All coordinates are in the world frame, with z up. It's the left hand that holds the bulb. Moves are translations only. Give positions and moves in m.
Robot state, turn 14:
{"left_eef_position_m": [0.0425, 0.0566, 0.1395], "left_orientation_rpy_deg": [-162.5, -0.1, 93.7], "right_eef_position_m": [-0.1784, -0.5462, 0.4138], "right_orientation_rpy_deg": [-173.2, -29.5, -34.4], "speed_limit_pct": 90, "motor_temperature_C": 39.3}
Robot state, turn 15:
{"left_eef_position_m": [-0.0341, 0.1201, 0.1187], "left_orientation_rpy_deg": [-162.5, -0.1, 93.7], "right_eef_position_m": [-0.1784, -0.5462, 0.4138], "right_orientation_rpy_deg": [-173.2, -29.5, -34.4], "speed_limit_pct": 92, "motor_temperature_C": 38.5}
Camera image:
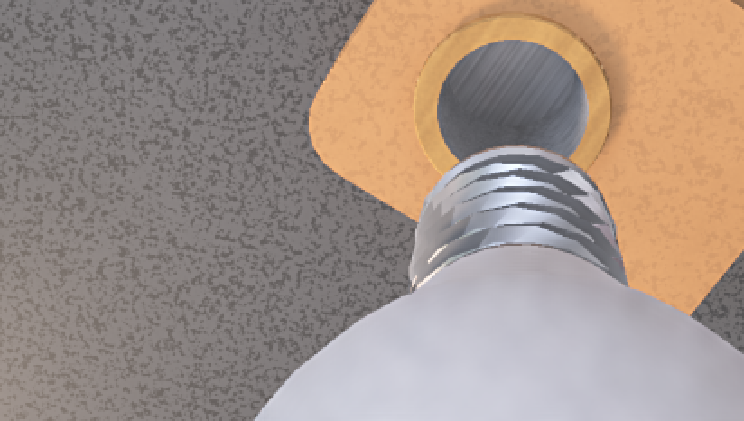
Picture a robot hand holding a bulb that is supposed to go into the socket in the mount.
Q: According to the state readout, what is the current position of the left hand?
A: [-0.0341, 0.1201, 0.1187]
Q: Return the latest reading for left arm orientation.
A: [-162.5, -0.1, 93.7]
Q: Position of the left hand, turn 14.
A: [0.0425, 0.0566, 0.1395]
